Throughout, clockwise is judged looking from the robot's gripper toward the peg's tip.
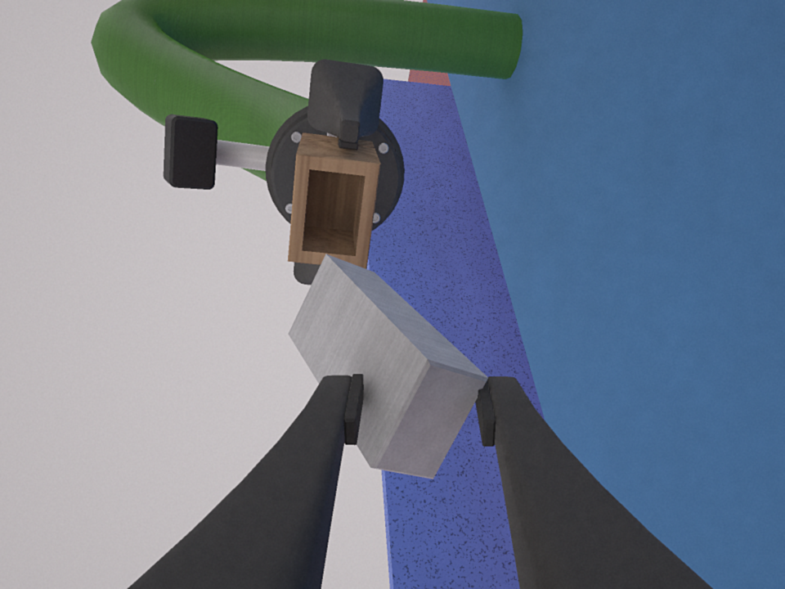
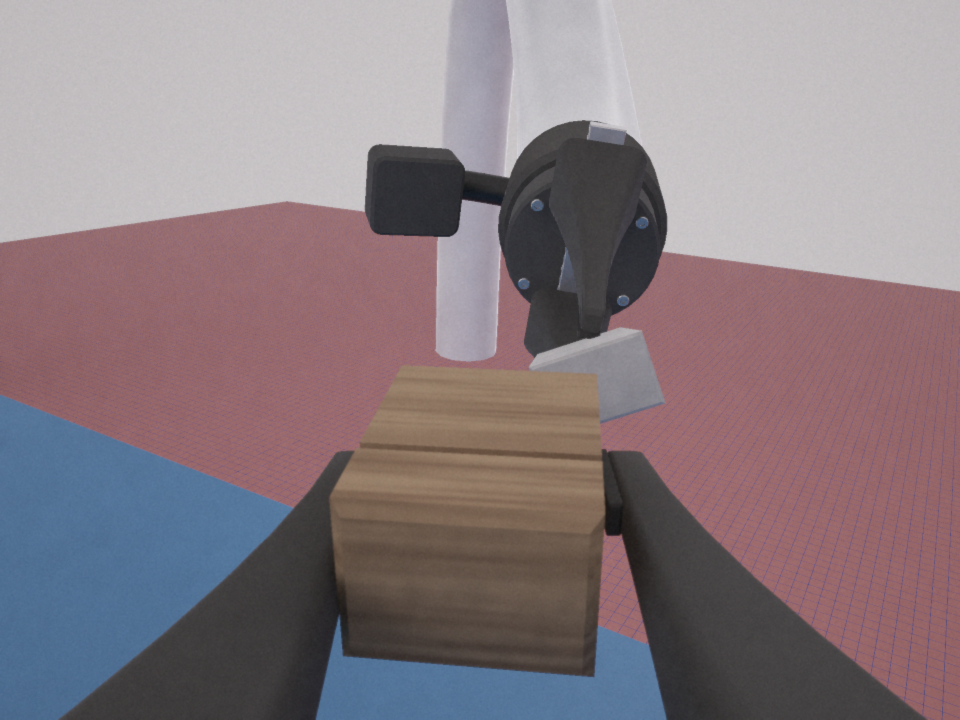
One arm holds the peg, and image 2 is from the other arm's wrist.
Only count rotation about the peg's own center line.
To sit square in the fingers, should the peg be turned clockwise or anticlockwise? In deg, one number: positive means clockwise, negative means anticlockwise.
-29.6

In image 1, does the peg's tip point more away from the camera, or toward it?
Away
